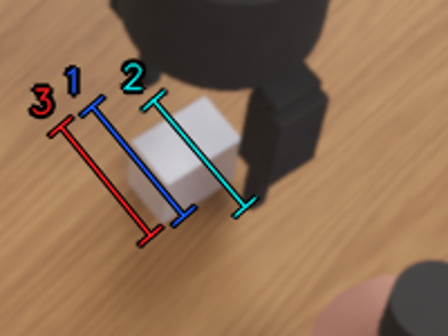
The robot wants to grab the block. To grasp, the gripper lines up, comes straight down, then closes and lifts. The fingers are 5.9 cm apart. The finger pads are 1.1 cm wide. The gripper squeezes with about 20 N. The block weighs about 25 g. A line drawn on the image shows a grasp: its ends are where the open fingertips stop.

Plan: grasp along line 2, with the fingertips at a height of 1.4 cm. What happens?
It's held firmly, and lifts cleanly.
